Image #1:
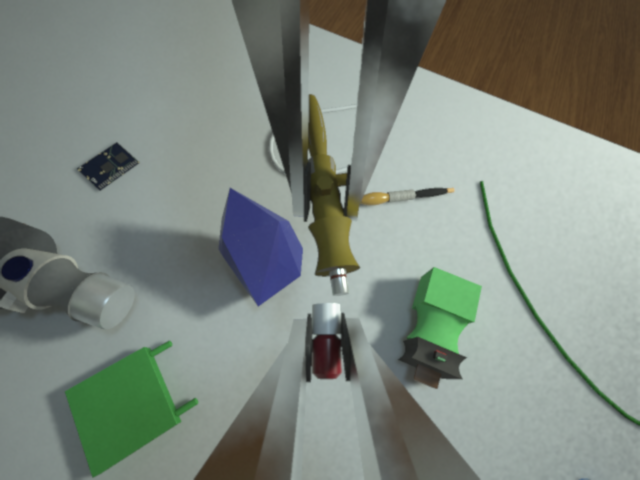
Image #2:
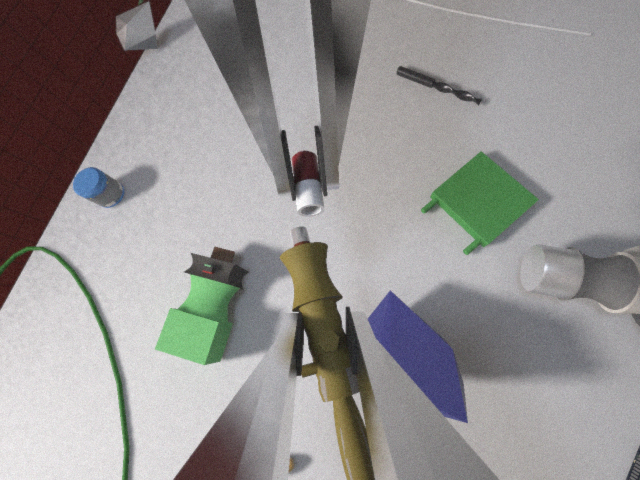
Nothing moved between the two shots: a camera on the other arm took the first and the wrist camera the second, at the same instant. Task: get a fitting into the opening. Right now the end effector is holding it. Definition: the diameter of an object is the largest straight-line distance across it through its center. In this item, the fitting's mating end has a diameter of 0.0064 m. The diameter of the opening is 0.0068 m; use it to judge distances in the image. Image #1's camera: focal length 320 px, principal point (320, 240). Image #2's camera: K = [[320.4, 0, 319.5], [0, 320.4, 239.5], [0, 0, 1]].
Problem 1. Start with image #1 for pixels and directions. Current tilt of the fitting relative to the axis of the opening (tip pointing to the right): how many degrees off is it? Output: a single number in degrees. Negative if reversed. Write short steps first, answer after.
Tip at (341, 294)
50 mm back along its center line: (322, 177)
If it were straight, that would be at (337, 176)
The difference has a component of 15.4 px to the left
At about 2.36 px/mm, that's 15.4 / 2.36 = 6.5 mm
Its tail end leans asin(6.5 / 50) = 7° that way, so its tip points to the right
Final answer: +7
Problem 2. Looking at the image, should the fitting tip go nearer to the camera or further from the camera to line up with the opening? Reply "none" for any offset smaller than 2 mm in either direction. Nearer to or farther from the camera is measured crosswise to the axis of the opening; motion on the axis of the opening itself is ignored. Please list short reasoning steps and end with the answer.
Image #1: tip at (341, 294), opening at (326, 304)
Image #2: tip at (298, 230), opening at (311, 210)
Let g be the gap along the axis, d the offset away from image #1's camera, and s the offset to the right in image #1
s ≈ 5.5 mm
In image #1 it looks 3.8 mm out along the axis: 0.99 g - 0.12 d = 3.8
In image #2 it looks 6.5 mm out along the axis: 0.9 g + 0.45 d - 0.02 s = 6.5
Solving: g = 4.5 mm, d = 5.6 mm
Final answer: Nearer
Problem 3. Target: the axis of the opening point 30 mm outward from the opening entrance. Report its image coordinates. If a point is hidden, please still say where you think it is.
(325, 225)
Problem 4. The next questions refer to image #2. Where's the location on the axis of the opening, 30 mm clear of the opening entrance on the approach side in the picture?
(322, 292)
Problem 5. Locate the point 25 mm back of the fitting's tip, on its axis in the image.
(315, 295)
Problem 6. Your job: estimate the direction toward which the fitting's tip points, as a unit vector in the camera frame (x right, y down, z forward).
[-0.26, -0.90, 0.36]
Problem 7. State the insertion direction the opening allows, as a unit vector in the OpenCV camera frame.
[-0.13, -0.92, 0.36]
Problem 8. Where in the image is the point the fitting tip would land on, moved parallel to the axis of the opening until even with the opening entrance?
(297, 219)
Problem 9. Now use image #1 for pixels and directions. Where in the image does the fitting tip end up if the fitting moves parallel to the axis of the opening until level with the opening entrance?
(341, 306)
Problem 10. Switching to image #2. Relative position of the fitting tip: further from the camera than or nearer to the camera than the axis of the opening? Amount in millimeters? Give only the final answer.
5.8 mm further
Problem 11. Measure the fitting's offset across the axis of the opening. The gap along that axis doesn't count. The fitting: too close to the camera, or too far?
Too far
